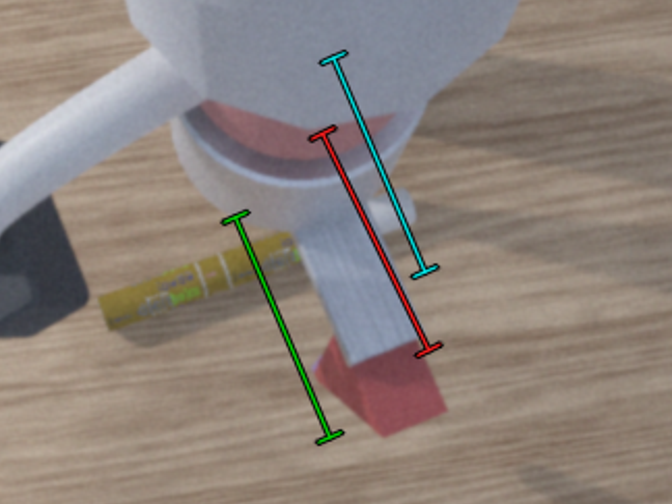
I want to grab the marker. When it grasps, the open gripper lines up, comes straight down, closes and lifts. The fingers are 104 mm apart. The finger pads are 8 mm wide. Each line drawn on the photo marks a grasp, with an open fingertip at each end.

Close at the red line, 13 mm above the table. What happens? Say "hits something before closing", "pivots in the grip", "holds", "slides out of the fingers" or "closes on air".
slides out of the fingers
